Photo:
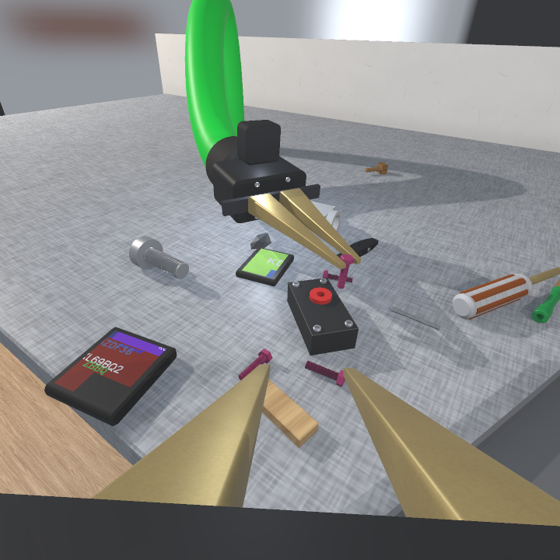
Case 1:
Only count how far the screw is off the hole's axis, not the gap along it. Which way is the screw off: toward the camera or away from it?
Away from the camera, 7.2 mm.

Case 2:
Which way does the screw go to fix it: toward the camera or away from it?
Toward the camera, 7.2 mm.

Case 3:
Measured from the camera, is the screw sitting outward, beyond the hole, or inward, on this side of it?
Outward

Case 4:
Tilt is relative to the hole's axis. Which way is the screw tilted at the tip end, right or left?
Left

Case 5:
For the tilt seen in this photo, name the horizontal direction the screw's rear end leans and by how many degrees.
Right, 4°

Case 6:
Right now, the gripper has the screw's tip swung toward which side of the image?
Left

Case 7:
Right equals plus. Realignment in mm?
-14.7 mm
